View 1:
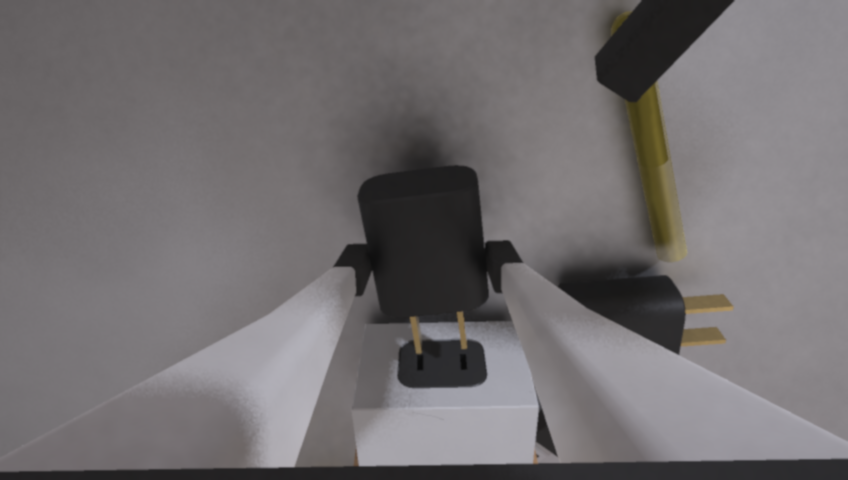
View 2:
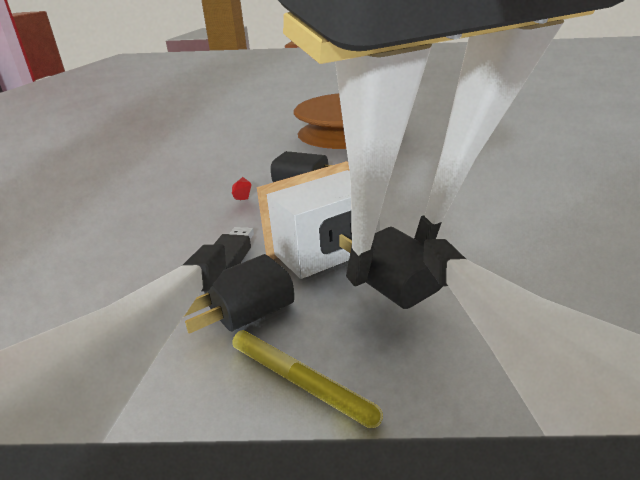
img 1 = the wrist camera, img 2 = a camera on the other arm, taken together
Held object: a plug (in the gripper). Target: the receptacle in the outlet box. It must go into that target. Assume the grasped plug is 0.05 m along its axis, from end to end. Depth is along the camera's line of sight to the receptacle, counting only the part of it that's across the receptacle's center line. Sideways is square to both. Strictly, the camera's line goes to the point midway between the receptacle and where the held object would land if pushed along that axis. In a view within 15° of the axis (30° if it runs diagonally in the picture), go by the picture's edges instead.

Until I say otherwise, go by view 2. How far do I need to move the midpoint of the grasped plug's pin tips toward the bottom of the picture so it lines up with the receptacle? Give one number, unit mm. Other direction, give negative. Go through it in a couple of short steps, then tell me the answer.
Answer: Leading end at (350, 235), receptacle at (341, 232)
Gap along the axis ≈ 7.9 mm
Pushed straight in, it lands at (341, 229)
Its miss has a component of 2.3 px toward the top of the picture
Scale that way ≈ 1.98 px/mm
Offset = 2.3 / 1.98 = 1.2 mm
Answer: 1.2
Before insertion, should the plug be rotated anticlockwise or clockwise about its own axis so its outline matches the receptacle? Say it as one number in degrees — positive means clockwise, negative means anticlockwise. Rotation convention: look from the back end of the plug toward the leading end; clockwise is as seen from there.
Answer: 0
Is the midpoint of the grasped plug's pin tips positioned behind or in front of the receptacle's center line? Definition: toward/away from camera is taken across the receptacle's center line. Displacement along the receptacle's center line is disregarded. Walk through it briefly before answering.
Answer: View 2: leading end at (350, 235), receptacle at (341, 232)
View 1: leading end at (441, 345), receptacle at (441, 362)
Let g be the gap along the axis, d the offset away from view 2's camera, and s the offset downward in view 2
s ≈ -1.1 mm
In view 2 it looks 4.4 mm out along the axis: 0.67 g + 0.74 d = 4.4
In view 1 it looks 0.0 mm across the axis (right is positive): -0.69 d + 0.72 s = 0.0
Solving: g = 7.8 mm, d = -1.1 mm
Answer: in front
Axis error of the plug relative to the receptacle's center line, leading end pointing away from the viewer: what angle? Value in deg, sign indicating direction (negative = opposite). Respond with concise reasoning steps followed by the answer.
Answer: If it were straight, the plug would be seen about 43° from end-on
It's seen about 50° from end-on
Its back end leans 50 - 43 = 7° away from the viewer, so its leading end points toward the viewer
Answer: -7
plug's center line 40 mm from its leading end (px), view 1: (422, 217)
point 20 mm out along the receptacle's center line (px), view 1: (440, 307)
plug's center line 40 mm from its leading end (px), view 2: (409, 272)
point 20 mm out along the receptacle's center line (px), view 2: (364, 248)
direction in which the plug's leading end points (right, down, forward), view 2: [-0.60, -0.41, 0.68]
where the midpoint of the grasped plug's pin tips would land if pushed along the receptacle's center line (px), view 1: (442, 366)
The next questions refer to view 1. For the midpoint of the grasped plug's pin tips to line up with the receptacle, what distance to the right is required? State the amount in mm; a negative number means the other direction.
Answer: 0.0
